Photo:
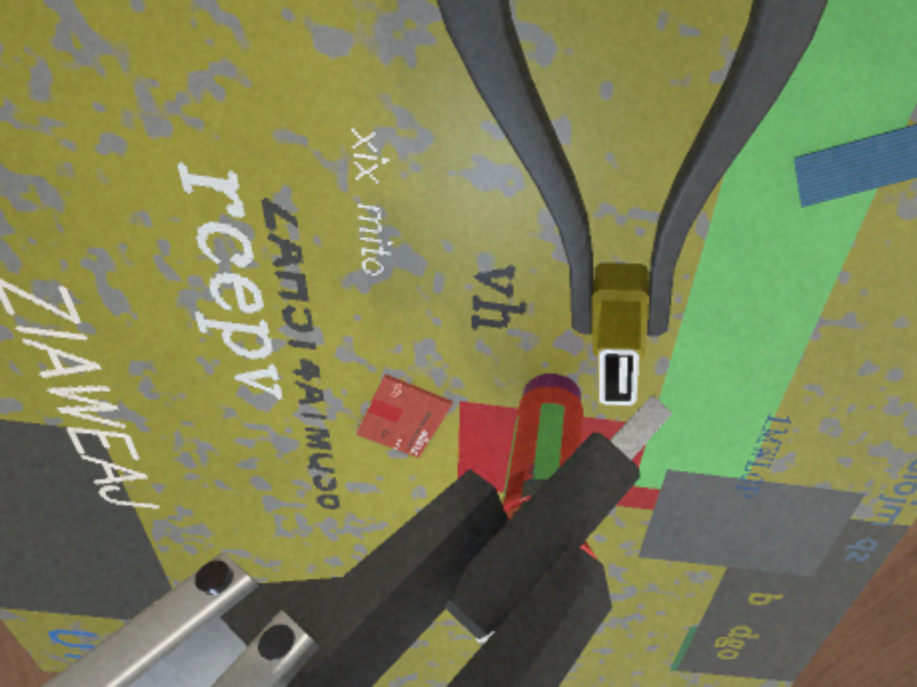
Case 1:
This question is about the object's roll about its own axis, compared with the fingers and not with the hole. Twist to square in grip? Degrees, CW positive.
-26.4°

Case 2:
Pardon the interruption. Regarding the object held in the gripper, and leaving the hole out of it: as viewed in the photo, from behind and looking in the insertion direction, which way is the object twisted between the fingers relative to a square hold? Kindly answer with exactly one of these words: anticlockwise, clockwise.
clockwise

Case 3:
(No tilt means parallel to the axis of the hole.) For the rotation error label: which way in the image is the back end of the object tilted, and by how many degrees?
Left, 37.0°

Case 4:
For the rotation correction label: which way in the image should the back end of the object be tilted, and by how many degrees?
Right, 37.0°

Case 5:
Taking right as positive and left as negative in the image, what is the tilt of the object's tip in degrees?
37.0°

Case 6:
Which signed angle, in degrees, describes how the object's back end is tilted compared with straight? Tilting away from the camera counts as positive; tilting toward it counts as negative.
+7.4°

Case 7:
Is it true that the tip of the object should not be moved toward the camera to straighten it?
Yes

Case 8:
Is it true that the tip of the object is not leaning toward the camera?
No

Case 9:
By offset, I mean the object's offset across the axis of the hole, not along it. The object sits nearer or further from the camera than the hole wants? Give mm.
Nearer, 4.9 mm.

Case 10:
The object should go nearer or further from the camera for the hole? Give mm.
Further, 4.9 mm.

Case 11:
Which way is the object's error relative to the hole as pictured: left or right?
Right

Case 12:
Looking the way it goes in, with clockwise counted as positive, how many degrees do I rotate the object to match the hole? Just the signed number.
-22.5

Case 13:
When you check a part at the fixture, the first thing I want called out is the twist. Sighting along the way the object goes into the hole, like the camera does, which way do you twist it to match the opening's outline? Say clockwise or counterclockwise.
counterclockwise

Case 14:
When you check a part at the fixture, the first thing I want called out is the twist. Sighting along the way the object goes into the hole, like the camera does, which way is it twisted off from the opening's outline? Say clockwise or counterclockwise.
clockwise
